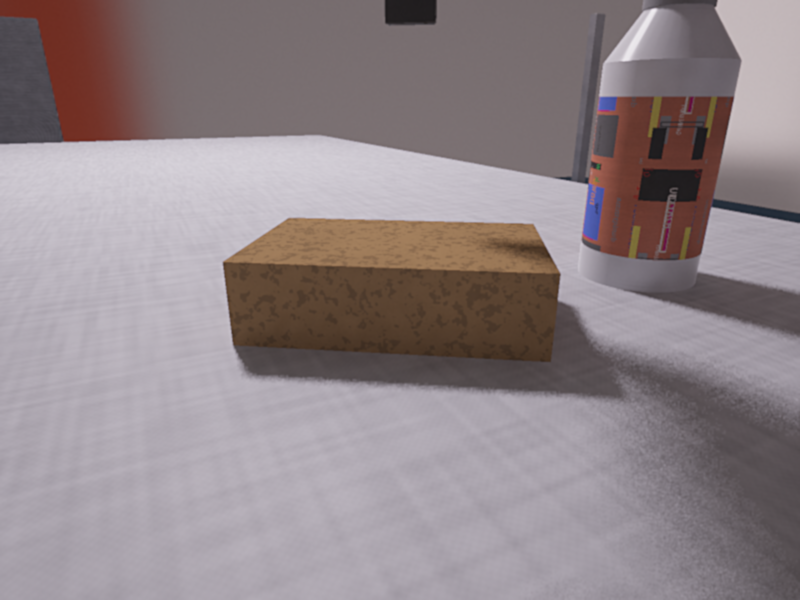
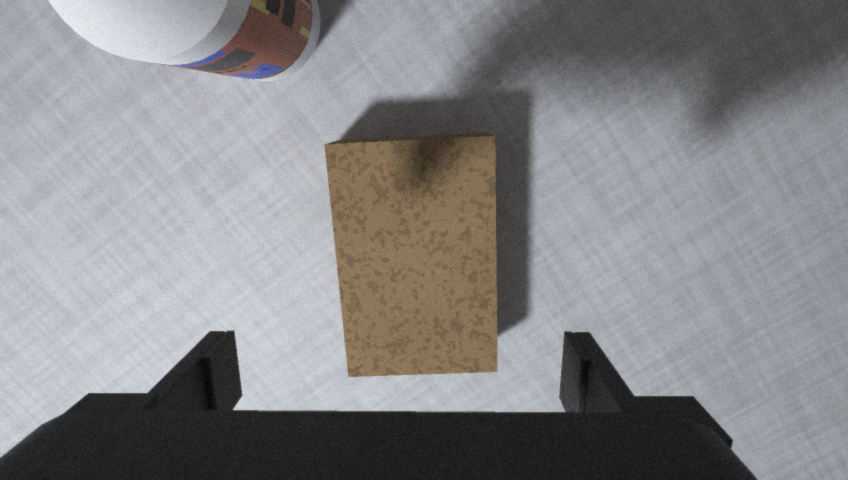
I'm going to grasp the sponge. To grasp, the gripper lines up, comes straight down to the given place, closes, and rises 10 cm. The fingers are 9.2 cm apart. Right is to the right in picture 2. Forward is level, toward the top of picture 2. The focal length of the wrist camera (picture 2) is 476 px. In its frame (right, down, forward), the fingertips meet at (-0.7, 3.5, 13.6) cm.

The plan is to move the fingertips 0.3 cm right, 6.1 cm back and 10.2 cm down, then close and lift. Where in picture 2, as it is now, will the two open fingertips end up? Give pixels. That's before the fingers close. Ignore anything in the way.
(332, 367) and (506, 368)

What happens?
It slips out as the fingers close.

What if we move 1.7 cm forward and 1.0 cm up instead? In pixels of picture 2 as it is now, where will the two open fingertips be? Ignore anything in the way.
(217, 322) and (576, 322)

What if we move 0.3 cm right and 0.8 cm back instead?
(251, 389) and (568, 390)

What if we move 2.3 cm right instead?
(320, 364) and (644, 365)
